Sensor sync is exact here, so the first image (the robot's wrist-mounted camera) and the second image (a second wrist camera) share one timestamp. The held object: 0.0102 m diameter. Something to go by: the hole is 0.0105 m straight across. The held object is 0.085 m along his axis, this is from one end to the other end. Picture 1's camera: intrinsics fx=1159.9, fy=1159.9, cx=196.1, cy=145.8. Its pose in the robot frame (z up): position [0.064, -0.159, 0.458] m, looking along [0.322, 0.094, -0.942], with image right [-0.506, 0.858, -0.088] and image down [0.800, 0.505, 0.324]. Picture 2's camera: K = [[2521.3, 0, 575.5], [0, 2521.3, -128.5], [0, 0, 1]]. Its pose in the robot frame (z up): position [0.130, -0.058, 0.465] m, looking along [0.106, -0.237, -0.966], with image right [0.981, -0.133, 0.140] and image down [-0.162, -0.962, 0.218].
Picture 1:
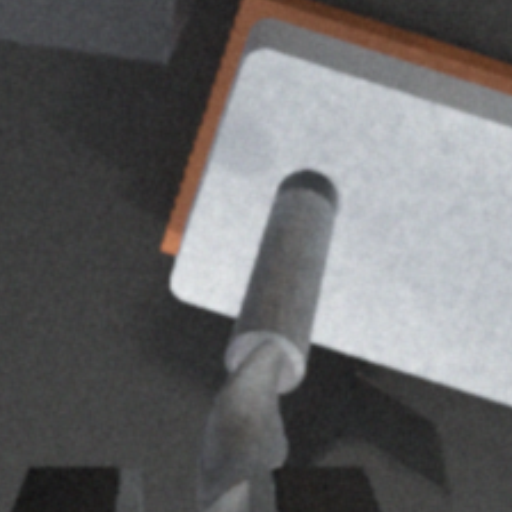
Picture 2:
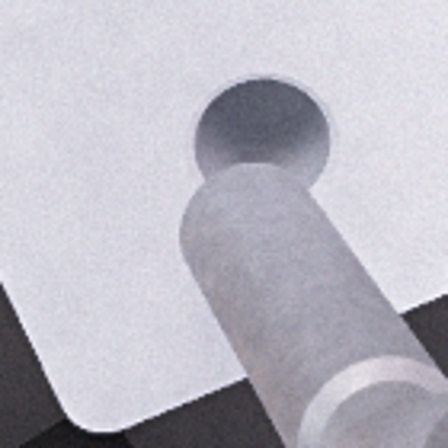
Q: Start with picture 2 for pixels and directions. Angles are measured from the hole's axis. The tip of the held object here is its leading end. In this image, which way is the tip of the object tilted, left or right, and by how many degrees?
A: Left, 11 degrees

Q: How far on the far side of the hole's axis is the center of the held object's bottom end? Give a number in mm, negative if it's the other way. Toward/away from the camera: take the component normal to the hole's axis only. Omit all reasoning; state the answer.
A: 1.9

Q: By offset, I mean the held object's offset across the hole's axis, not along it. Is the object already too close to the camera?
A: No

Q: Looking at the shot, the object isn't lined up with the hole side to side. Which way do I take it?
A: Right
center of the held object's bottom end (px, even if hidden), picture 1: [302, 214]
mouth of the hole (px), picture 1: [306, 200]
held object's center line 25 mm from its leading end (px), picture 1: [279, 307]
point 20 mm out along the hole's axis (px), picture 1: [306, 250]
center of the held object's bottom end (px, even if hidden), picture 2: [246, 225]
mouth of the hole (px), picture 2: [262, 146]
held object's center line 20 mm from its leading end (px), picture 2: [311, 328]
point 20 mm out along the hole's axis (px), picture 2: [268, 239]
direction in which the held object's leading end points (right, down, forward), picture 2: [-0.33, -0.21, 0.92]
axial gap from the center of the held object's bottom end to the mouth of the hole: 11.7 mm
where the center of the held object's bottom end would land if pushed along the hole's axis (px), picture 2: [244, 171]
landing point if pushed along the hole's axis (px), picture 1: [303, 187]

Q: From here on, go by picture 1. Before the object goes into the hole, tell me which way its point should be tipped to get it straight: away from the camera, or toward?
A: Away
